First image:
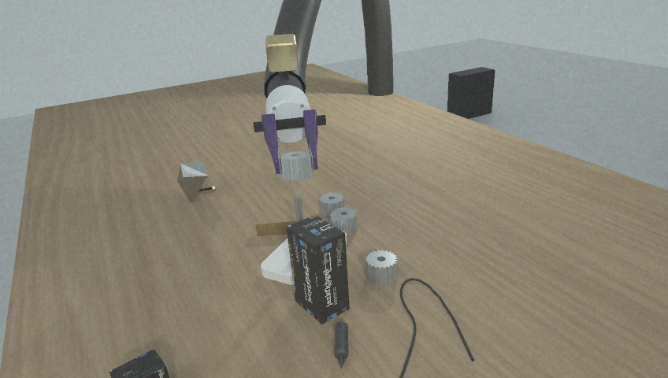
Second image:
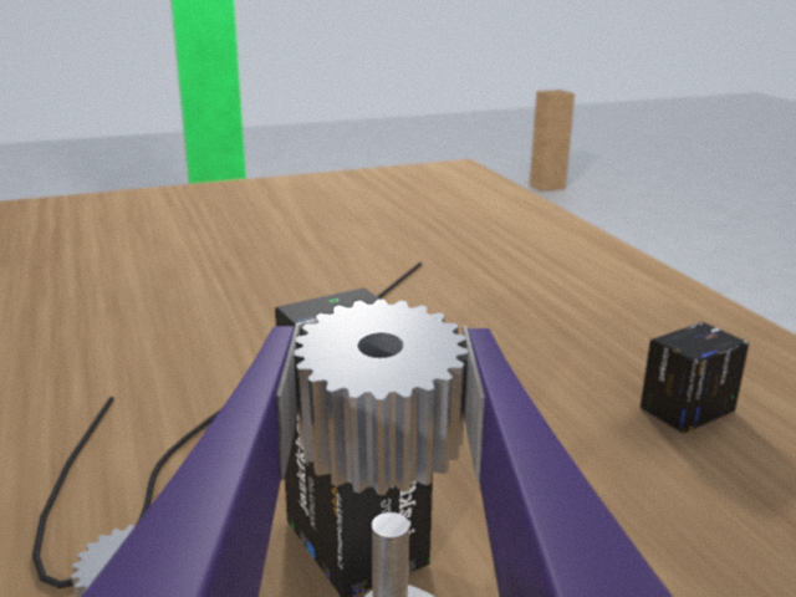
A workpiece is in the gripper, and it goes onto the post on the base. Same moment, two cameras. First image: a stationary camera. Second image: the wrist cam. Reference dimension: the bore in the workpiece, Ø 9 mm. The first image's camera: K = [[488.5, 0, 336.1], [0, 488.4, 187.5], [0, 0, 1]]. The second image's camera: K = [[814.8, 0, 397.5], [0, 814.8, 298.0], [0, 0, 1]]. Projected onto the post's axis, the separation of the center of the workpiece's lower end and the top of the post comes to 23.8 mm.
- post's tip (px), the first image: (297, 196)
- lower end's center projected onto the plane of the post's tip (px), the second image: (381, 528)

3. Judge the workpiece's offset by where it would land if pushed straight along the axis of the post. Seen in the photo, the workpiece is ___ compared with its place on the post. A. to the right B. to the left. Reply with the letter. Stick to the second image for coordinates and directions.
B

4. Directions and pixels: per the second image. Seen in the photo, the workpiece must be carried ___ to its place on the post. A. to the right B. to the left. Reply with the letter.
A
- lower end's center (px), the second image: (381, 436)
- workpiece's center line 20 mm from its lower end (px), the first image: (295, 157)
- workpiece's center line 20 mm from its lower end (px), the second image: (380, 356)
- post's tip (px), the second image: (390, 524)
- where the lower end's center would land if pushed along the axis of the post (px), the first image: (299, 196)

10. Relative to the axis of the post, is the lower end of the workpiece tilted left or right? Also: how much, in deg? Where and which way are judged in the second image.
right, 1°
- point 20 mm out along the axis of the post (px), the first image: (295, 180)
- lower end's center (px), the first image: (297, 176)

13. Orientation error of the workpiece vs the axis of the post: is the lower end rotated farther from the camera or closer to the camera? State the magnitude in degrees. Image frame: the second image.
farther, 7°

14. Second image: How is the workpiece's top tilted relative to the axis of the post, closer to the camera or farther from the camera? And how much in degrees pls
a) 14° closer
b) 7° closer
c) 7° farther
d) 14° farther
b
